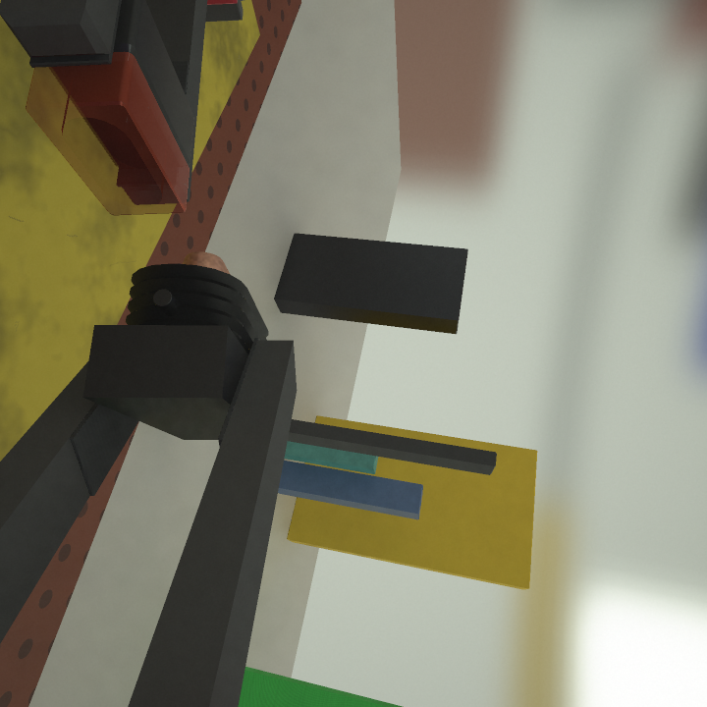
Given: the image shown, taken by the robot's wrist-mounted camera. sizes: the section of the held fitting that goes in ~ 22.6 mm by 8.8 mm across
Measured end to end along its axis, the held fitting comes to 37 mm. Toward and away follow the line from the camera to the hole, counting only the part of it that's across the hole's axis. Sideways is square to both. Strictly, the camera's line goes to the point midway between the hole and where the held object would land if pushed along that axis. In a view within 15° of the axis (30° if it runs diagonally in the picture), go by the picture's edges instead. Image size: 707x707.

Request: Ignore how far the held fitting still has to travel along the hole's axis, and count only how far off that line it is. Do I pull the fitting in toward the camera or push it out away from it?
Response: Pull it in toward the camera, 24.6 mm.

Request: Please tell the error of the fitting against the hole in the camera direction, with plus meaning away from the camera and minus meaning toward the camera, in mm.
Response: +24.6 mm

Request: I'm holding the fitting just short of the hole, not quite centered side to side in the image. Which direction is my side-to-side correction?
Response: Leftward.

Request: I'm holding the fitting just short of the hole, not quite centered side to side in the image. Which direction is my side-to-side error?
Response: Rightward.

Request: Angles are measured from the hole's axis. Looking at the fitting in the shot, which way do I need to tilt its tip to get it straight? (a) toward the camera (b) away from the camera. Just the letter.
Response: b

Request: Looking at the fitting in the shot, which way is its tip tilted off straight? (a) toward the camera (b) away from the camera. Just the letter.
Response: a

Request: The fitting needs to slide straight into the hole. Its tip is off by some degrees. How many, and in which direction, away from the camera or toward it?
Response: 3 degrees, toward the camera.
